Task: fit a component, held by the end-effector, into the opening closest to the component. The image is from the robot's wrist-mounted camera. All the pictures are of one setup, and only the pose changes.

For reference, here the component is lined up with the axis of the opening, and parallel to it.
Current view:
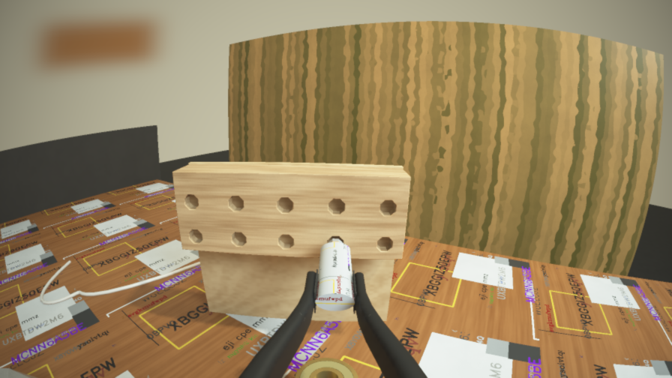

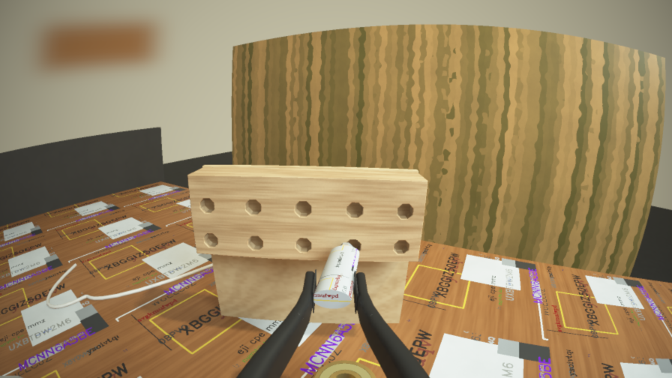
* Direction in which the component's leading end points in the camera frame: [0.14, -0.21, 0.97]

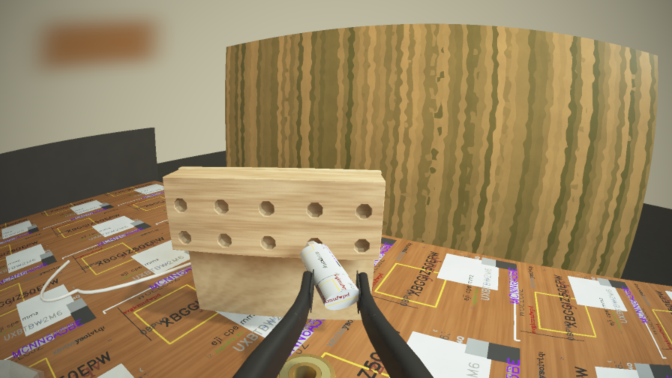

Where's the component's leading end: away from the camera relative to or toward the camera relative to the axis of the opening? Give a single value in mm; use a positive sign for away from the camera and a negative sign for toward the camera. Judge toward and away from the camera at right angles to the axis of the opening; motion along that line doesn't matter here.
-3.8
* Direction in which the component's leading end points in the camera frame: [-0.30, -0.23, 0.92]

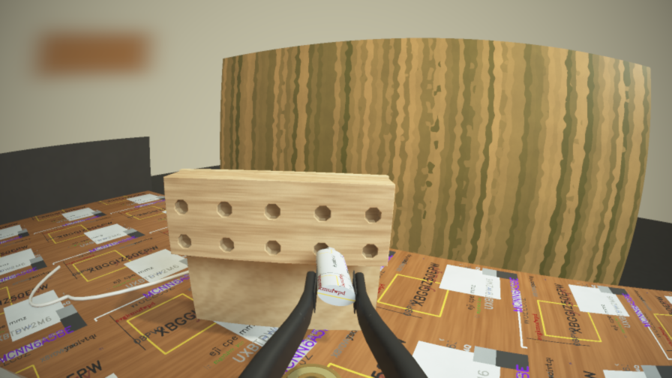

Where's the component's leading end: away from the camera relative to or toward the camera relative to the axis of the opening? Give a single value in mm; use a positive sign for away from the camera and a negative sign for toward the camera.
+1.1
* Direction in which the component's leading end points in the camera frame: [-0.07, -0.12, 0.99]

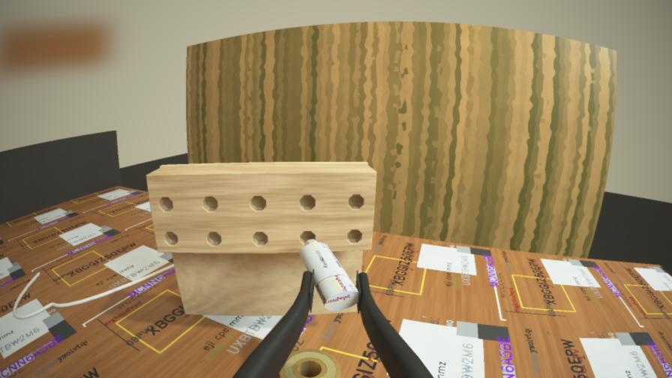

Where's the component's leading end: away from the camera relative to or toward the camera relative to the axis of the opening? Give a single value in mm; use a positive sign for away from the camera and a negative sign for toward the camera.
-0.4
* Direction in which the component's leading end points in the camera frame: [-0.31, -0.27, 0.91]
